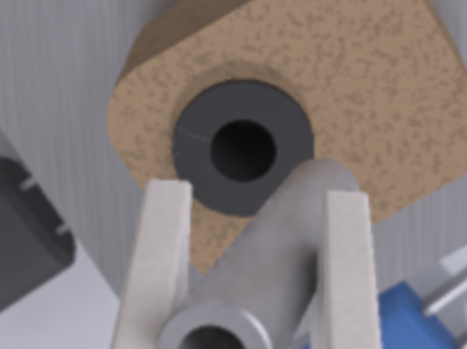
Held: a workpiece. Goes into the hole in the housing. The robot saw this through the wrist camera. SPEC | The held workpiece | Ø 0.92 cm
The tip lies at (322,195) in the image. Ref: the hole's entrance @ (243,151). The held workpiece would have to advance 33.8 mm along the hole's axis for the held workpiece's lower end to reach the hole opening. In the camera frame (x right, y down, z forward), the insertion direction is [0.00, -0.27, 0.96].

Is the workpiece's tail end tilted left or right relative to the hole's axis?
Left
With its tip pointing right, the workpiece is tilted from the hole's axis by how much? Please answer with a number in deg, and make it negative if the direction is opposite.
9
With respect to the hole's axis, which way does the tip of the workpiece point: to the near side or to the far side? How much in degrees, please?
Far side, 10°
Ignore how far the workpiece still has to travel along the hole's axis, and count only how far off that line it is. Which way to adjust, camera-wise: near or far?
Far.
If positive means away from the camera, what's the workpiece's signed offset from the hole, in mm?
-6.5 mm
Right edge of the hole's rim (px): (276,151)
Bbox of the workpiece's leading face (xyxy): [284, 158, 359, 232]
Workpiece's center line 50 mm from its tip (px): (251,301)
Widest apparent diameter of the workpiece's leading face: 76 px
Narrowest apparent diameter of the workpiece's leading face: 73 px
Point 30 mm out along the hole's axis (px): (235,230)
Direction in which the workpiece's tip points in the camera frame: [0.15, -0.09, 0.98]
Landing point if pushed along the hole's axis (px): (316,110)
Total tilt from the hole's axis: 13°
